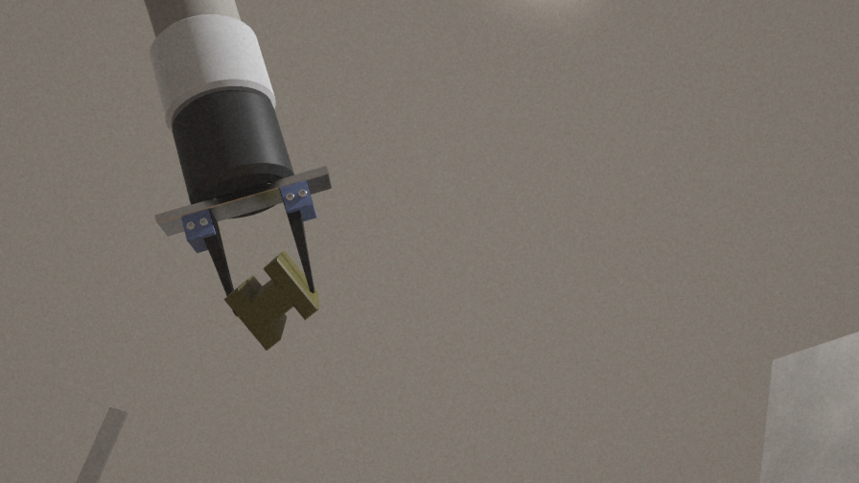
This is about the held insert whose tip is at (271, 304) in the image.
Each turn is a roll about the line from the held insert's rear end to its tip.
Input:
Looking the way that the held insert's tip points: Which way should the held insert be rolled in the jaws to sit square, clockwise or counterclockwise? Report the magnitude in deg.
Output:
21 degrees counterclockwise
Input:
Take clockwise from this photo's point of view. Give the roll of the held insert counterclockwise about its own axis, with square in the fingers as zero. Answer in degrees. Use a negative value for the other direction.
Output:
21
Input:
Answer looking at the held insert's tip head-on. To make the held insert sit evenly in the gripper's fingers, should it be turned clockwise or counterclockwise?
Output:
clockwise
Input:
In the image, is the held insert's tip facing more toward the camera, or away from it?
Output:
toward
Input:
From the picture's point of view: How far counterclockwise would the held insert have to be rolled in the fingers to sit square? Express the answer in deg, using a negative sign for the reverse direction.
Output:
-21
